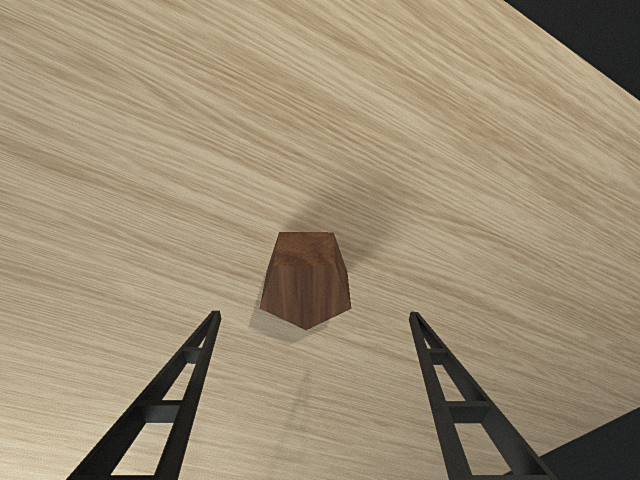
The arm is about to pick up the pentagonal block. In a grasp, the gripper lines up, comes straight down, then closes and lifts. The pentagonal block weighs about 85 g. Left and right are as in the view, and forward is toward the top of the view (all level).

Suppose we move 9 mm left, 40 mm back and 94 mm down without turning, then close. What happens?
It's held firmly, and lifts cleanly.
